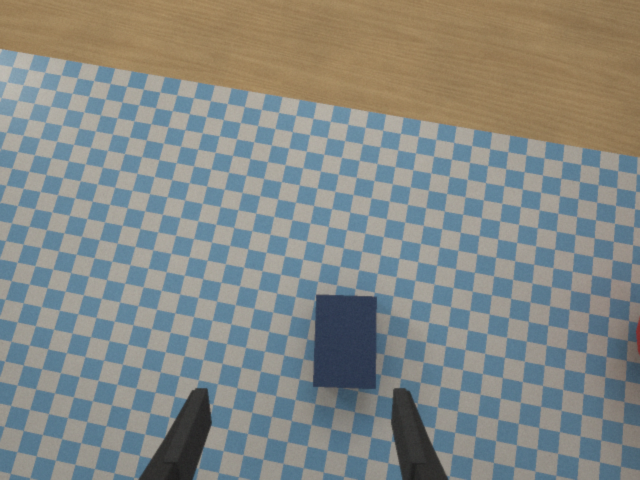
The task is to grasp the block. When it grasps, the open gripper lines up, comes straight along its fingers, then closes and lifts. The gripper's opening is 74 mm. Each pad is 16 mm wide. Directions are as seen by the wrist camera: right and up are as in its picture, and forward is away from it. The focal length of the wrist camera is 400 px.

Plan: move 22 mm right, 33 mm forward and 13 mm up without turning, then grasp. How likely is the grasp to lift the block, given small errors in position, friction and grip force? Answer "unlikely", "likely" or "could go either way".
could go either way

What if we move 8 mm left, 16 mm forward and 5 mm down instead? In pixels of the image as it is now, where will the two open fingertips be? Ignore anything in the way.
(201, 402) and (366, 403)

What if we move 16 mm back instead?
(198, 424) and (399, 424)
